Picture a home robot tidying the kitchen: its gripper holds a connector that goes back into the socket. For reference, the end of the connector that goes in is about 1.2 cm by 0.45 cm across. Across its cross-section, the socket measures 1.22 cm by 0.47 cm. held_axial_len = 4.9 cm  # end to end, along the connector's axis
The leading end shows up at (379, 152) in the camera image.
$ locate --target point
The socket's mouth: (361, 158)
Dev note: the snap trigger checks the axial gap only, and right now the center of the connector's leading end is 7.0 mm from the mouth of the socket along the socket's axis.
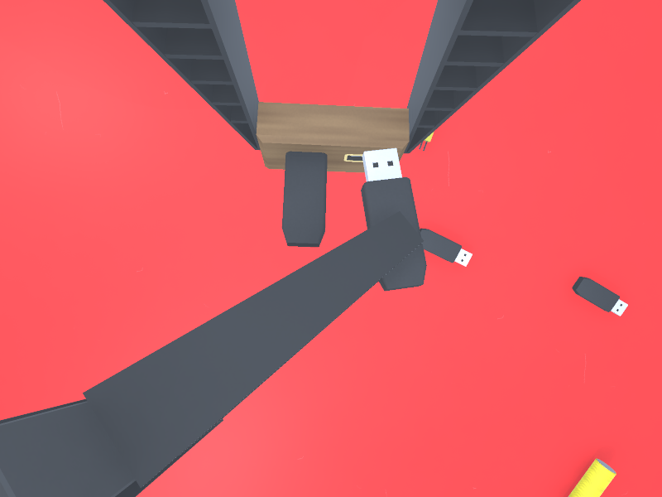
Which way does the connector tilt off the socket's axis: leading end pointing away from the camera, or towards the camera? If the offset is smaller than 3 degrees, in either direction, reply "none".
none
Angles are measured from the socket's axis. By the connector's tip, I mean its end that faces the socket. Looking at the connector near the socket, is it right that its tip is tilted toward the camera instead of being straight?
Yes
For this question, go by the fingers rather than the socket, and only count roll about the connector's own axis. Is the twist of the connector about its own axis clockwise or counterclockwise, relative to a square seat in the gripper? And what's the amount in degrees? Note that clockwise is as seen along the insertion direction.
Clockwise, 2 degrees
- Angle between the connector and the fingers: 61 degrees
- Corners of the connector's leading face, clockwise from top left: (363, 151), (396, 147), (394, 153), (361, 156)
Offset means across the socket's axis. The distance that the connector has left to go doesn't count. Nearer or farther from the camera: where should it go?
farther
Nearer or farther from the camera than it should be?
nearer
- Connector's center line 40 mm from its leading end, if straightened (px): (379, 261)
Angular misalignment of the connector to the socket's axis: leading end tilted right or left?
Left
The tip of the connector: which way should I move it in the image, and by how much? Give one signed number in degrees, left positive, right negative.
-9°
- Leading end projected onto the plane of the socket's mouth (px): (379, 134)
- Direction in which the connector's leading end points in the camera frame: [-0.14, -0.97, 0.20]
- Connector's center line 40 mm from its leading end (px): (398, 260)
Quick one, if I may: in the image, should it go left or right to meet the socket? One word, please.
left
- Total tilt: 10 degrees
